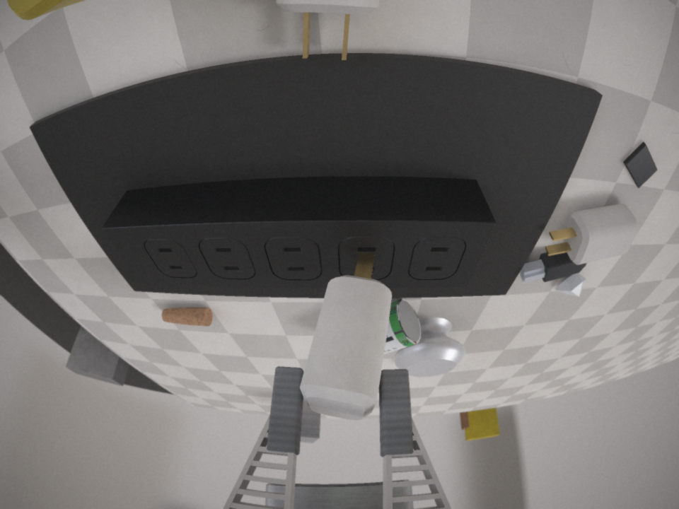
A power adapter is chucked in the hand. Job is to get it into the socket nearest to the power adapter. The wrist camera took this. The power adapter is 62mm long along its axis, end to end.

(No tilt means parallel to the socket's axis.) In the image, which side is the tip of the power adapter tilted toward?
Right
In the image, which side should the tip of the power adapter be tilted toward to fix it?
Left
